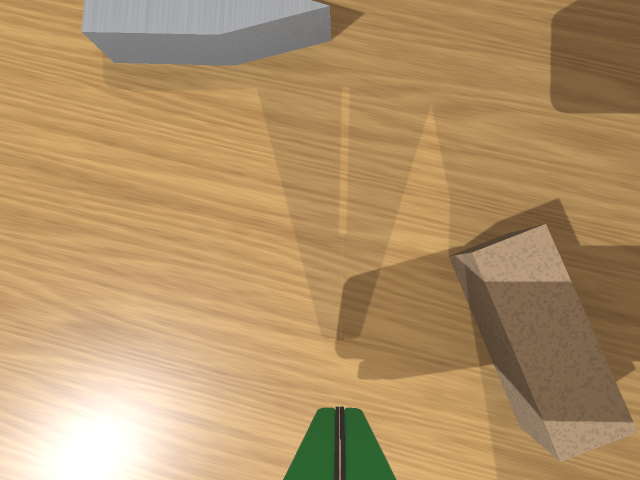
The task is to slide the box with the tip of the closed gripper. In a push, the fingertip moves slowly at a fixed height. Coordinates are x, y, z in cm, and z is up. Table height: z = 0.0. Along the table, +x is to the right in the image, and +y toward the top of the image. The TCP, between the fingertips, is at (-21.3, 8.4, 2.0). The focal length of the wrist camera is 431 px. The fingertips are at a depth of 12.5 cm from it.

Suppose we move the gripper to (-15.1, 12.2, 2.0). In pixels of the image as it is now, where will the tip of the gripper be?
(553, 284)

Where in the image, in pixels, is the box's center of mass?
(531, 333)

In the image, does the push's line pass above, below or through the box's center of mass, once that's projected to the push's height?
Above it

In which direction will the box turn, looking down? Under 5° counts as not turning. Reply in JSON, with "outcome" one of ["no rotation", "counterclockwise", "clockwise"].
{"outcome": "clockwise"}
